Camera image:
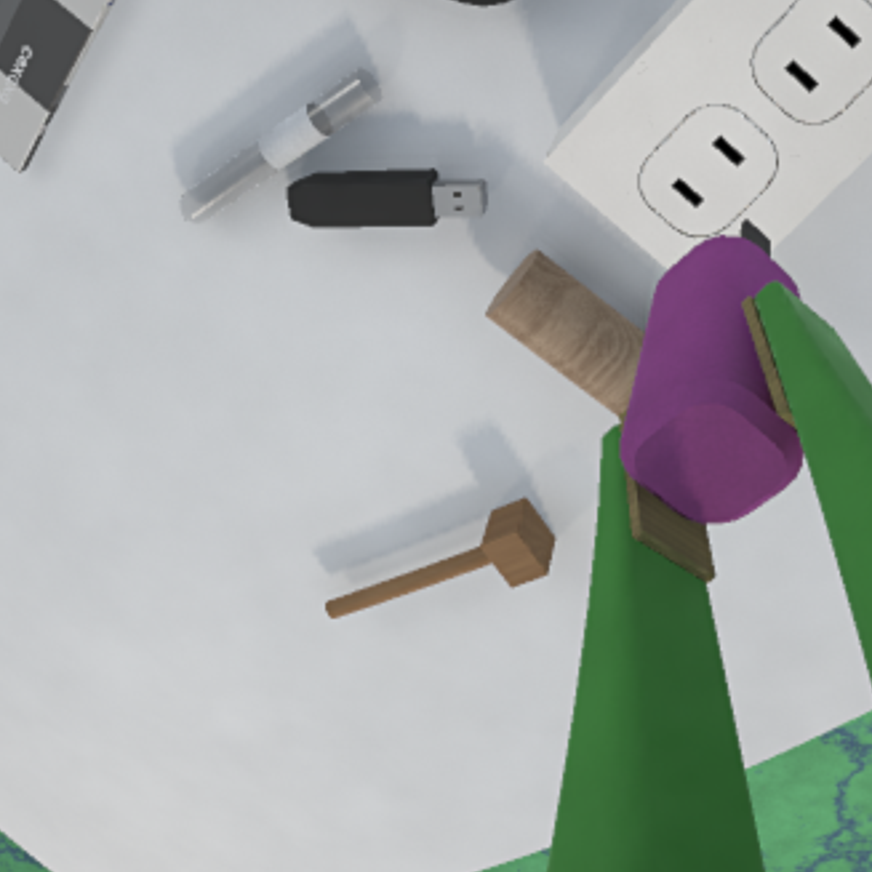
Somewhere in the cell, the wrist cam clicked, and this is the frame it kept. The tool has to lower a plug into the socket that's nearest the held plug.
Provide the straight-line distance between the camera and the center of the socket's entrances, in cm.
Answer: 22.4 cm

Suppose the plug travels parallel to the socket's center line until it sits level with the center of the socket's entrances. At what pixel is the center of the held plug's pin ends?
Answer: [728, 197]

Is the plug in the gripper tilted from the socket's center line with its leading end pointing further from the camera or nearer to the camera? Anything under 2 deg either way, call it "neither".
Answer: nearer

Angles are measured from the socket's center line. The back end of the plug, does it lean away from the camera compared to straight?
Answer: Yes

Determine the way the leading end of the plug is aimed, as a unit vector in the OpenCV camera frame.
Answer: [0.21, -0.41, 0.89]

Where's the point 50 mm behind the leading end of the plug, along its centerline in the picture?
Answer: [716, 407]

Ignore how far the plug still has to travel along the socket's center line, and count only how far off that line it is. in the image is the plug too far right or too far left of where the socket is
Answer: too far right

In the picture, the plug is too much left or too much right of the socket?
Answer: Too much right

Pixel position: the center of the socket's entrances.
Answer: [708, 172]

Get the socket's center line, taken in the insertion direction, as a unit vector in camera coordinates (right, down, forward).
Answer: [0.15, -0.34, 0.93]

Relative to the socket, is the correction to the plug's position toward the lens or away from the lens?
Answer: Toward the lens

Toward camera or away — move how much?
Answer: 6 mm toward the camera.

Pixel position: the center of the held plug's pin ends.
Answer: [731, 252]

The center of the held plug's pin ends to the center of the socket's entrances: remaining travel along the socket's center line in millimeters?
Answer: 30 mm
